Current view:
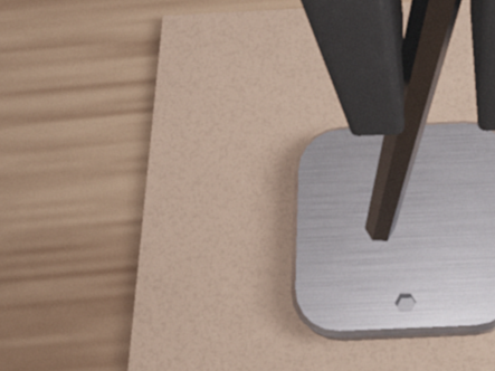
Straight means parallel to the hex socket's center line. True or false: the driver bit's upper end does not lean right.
false

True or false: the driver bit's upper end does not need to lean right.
true

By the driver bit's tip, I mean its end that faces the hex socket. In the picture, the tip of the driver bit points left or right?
left

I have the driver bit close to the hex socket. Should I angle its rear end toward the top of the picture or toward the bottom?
Bottom
